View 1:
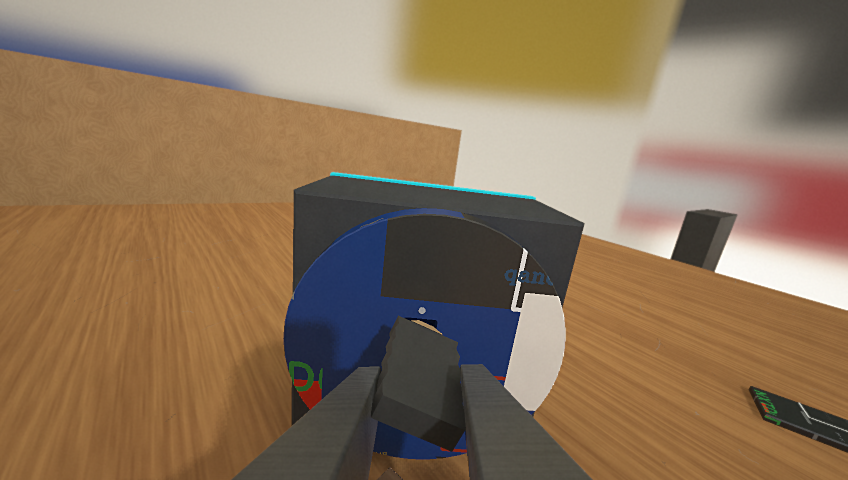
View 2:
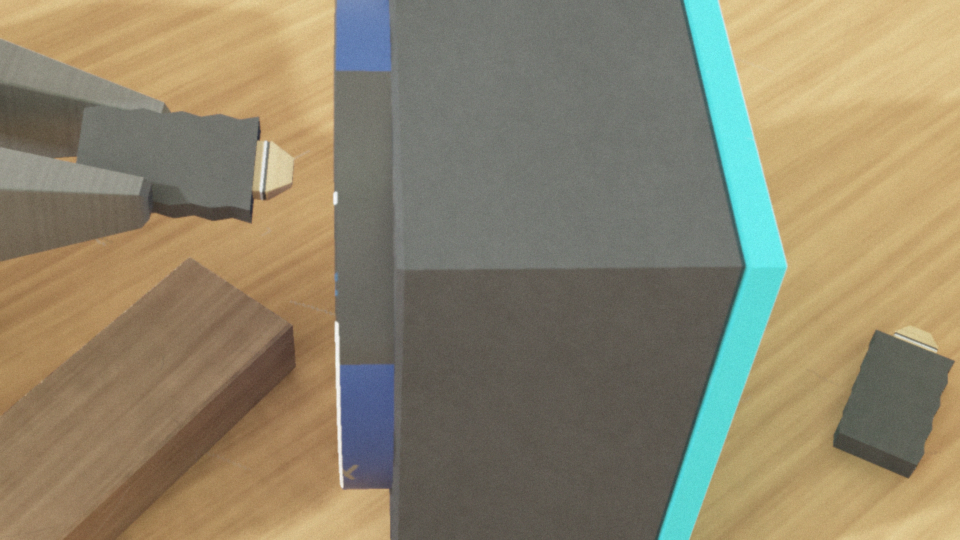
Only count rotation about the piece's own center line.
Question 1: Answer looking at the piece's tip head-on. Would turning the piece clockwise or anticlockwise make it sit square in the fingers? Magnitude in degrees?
clockwise, 28°

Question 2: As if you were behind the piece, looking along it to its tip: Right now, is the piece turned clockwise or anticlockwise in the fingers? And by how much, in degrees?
clockwise, 28°

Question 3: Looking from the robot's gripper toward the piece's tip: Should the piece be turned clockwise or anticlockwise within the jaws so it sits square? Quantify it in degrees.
anticlockwise, 28°
